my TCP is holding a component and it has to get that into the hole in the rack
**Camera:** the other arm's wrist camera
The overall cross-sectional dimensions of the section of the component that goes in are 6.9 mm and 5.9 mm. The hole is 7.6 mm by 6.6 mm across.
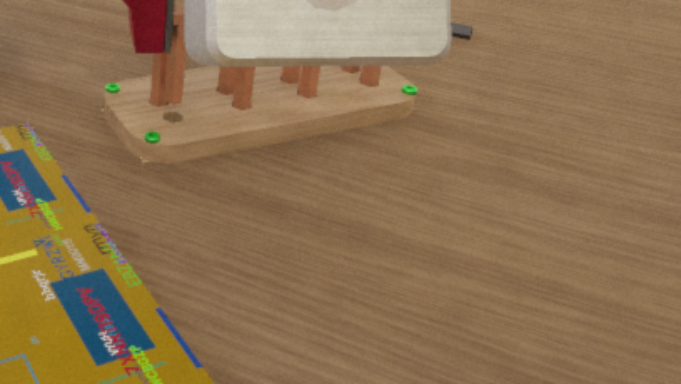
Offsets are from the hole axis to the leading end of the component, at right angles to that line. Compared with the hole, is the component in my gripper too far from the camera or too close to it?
It's too far from the camera.

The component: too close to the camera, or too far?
Too far

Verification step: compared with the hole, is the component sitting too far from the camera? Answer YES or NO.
YES
